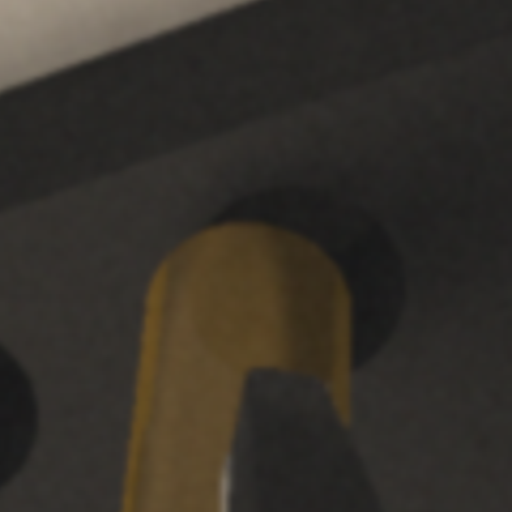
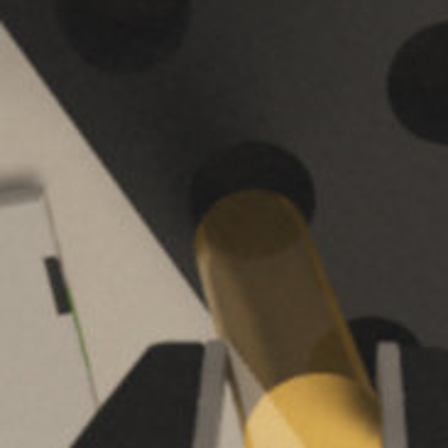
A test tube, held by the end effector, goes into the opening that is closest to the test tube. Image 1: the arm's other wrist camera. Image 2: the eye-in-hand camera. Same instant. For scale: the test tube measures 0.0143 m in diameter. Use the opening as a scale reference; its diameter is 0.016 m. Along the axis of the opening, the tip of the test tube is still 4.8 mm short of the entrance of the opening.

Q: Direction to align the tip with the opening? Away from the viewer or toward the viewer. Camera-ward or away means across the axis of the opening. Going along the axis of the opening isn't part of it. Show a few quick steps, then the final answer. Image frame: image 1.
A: Image 1: tip at (249, 304), opening at (295, 288)
Image 2: tip at (251, 240), opening at (252, 200)
Let g be the gap along the axis, d the offset away from image 1's camera, and s the offset to the right in image 1
s ≈ -3.2 mm
In image 1 it looks 1.2 mm out along the axis: 0.44 g + 0.9 d + 0.01 s = 1.2
In image 2 it looks -0.7 mm across the axis (right is positive): 1.0 d - 0.06 s = -0.7
Solving: g = 4.6 mm, d = -0.9 mm
Answer: Away
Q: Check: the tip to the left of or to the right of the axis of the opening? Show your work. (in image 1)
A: Tip at (249, 304), opening at (295, 288)
Gap along the axis ≈ 4.8 mm
Pushed straight in, it lands at (250, 275)
Its miss has a component of 44.6 px to the left
Scale that way ≈ 13.92 px/mm
Offset = 44.6 / 13.92 = 3.2 mm
Answer: Left
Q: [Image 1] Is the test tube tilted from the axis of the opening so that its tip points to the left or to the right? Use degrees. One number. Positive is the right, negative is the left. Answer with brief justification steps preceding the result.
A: Tip at (249, 304)
10 mm back along its center line: (244, 381)
If it were straight, that would be at (246, 370)
The difference has a component of 2.2 px to the left
At about 14.77 px/mm, that's 2.2 / 14.77 = 0.1 mm
Its tail end leans asin(0.1 / 10) = 1° that way, so its tip points to the right
Answer: 1
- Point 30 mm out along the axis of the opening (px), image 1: (292, 495)
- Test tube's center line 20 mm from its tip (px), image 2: (274, 310)
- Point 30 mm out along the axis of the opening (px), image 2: (264, 305)
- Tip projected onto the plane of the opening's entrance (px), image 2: (249, 224)
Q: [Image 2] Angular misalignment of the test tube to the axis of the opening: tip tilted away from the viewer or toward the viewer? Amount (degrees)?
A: 1° toward
